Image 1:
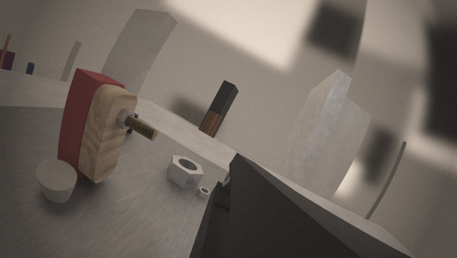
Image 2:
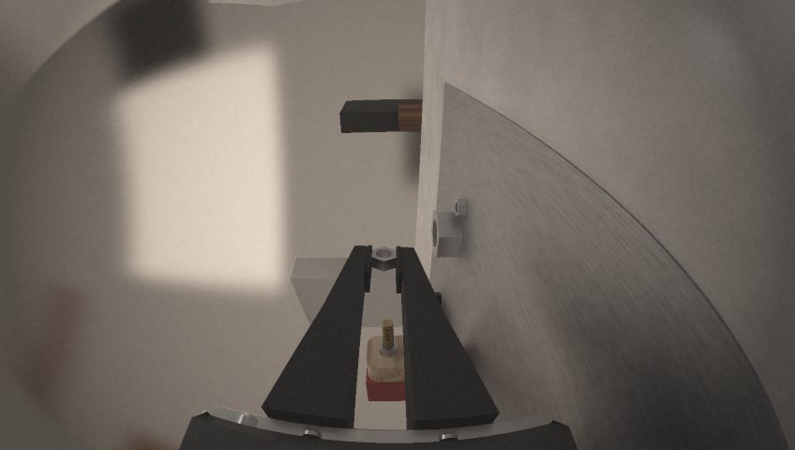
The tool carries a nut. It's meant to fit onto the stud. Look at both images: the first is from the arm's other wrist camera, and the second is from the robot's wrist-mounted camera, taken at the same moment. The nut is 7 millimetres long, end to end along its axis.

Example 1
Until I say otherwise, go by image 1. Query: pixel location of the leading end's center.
[227, 177]

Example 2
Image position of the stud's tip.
[154, 135]

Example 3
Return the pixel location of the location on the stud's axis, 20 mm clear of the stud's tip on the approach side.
[181, 150]

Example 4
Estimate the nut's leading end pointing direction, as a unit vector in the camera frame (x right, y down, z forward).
[-0.86, -0.51, -0.07]

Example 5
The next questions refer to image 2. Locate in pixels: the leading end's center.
[383, 264]

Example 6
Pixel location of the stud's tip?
[387, 322]

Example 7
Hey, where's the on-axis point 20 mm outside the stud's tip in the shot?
[386, 299]

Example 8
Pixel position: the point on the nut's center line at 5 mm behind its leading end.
[384, 256]

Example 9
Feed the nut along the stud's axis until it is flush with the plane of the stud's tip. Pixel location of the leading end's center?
[386, 332]

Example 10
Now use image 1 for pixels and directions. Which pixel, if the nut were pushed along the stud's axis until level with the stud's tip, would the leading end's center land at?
[149, 137]

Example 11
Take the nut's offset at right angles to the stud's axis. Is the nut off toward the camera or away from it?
toward

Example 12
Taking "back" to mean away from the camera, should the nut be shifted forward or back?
back
